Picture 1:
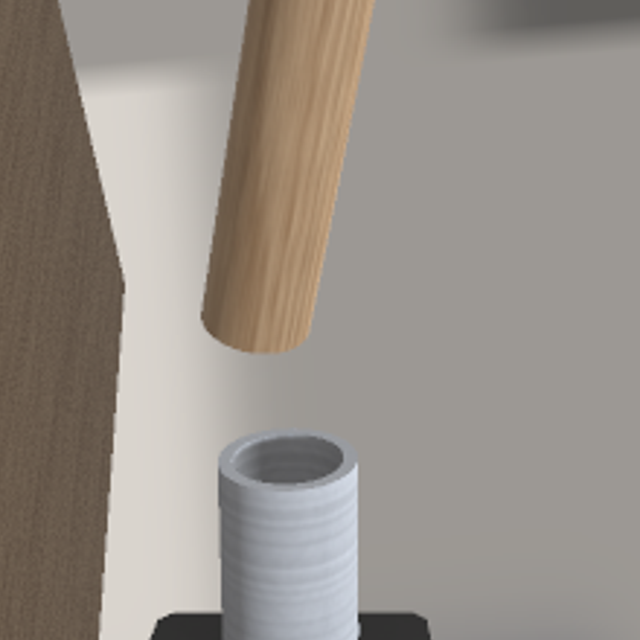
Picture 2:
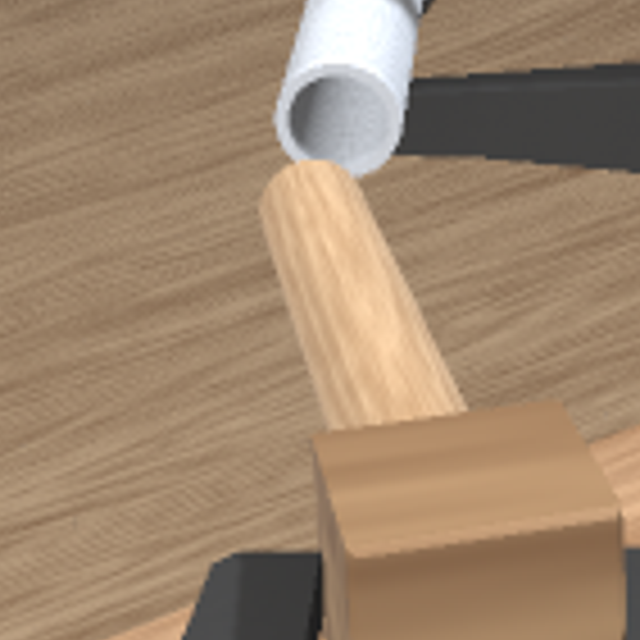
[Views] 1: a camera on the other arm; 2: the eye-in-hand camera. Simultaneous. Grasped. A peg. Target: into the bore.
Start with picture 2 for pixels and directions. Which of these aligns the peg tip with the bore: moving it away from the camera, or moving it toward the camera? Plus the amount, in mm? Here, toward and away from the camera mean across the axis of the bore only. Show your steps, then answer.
Picture 2: leading end at (311, 209), bore at (338, 121)
Picture 1: leading end at (255, 320), bore at (287, 458)
Let g be the gap along the axis, d the offset away from picture 2's camera, and s the offset to the right in picture 2
s ≈ -0.6 mm
In picture 2 it looks 8.5 mm out along the axis: 0.46 g + 0.89 d = 8.5
In picture 1 it looks 12.0 mm out along the axis: 0.9 g + 0.14 d - 0.41 s = 12.0
Solving: g = 12.6 mm, d = 3.0 mm
Final answer: toward, 3.0 mm

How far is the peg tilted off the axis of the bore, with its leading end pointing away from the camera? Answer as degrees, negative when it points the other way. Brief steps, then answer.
Leading end at (311, 209)
50 mm back along its center line: (396, 421)
If it were straight, that would be at (231, 552)
The difference has a component of 141.6 px toward the camera
At about 11.86 px/mm, that's 141.6 / 11.86 = 11.9 mm
Its back end leans asin(11.9 / 50) = 14° that way, so its leading end points away from the camera
Final answer: 14

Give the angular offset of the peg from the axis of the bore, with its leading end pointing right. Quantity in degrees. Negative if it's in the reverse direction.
-11

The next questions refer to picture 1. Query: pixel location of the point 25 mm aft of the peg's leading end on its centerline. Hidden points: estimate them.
(299, 67)

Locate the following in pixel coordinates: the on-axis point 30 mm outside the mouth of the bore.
(282, 132)

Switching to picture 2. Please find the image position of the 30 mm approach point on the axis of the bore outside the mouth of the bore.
(302, 280)

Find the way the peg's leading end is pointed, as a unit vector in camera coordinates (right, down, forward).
[-0.24, -0.13, 0.96]

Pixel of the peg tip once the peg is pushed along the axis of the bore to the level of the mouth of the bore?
(326, 146)

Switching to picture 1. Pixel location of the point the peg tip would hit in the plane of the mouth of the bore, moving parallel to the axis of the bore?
(258, 451)
